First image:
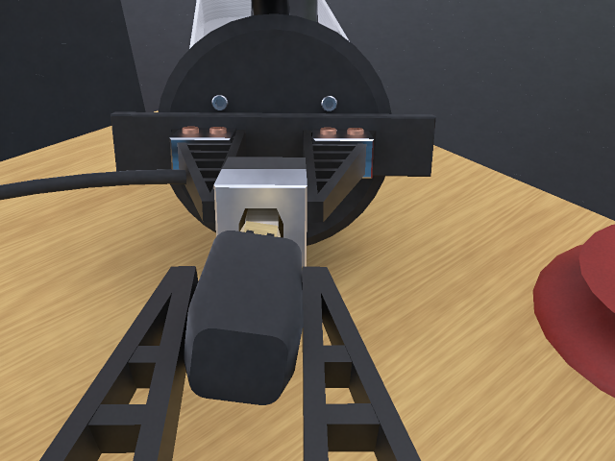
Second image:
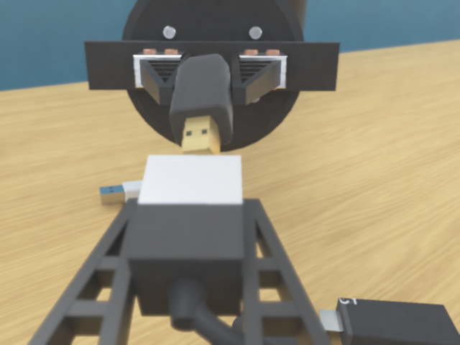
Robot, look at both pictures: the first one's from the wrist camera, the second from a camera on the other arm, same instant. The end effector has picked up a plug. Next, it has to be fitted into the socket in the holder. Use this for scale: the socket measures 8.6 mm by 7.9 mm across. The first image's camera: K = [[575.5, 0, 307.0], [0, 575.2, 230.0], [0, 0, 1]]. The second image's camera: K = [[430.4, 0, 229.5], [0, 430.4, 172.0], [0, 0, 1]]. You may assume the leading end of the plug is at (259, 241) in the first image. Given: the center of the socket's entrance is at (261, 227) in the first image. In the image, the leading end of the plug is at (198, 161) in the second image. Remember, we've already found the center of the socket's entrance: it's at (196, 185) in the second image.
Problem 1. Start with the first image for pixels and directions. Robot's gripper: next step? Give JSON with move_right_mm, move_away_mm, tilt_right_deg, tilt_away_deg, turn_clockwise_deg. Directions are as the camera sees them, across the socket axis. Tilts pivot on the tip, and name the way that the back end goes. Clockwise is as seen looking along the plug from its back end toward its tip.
{"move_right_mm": -0.1, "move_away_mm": 0.0, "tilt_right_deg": 0, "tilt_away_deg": 0, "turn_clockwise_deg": -9}
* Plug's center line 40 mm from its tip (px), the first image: (238, 366)
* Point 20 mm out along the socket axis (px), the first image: (254, 269)
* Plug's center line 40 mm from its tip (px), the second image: (206, 70)
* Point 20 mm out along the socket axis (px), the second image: (201, 127)
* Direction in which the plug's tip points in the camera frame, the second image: [0.00, 0.67, -0.74]
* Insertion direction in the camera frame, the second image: [0.00, 0.67, -0.74]
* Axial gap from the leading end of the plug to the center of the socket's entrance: 8 mm
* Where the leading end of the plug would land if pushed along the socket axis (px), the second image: (196, 185)
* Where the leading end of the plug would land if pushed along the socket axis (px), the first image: (261, 227)
